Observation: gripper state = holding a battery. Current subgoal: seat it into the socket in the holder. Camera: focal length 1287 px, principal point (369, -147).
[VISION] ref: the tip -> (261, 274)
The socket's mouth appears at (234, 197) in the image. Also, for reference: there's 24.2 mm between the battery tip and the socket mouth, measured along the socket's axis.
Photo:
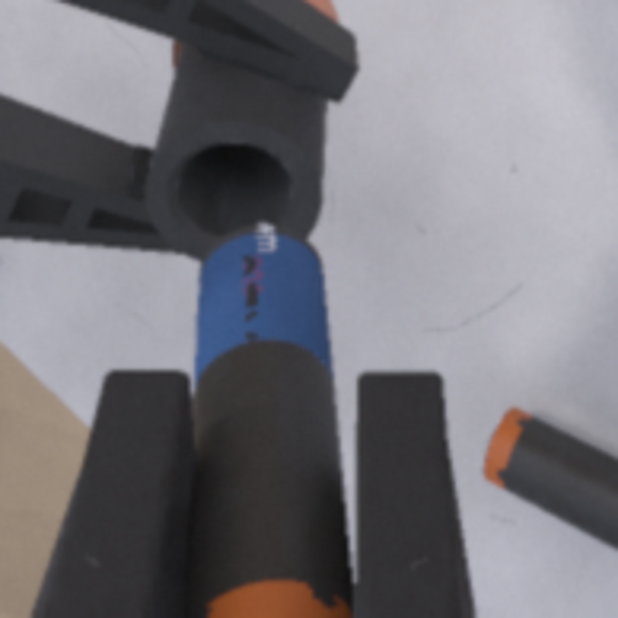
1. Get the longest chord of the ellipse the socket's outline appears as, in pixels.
117 px
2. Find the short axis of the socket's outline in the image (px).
96 px
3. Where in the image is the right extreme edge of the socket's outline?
(291, 204)
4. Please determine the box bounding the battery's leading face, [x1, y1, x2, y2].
[198, 222, 323, 323]
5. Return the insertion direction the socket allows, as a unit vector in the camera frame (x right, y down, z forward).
[0.00, -0.37, 0.93]
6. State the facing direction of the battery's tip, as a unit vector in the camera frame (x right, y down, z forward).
[-0.10, -0.36, 0.93]
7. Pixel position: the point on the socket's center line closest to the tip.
(214, 324)
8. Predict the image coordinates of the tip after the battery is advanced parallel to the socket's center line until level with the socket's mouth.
(275, 151)
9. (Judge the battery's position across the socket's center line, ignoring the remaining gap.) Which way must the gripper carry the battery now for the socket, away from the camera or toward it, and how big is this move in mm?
Away from the camera, 8 mm.
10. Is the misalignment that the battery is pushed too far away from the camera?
No
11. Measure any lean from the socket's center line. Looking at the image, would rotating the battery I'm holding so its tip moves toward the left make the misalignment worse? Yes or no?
Yes
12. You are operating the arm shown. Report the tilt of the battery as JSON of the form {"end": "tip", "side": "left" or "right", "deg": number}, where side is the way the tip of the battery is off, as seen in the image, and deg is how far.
{"end": "tip", "side": "left", "deg": 5}
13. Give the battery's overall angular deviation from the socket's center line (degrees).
5 degrees
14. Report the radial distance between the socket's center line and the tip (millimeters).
9 mm
